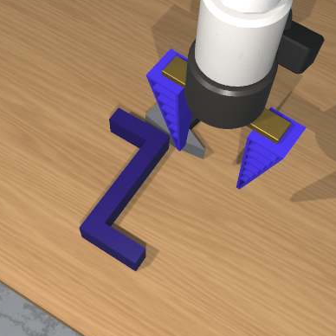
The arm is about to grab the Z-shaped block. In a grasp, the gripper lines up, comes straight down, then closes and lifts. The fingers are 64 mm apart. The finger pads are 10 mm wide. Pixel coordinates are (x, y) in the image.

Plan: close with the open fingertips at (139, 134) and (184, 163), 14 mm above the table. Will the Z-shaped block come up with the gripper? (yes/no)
no
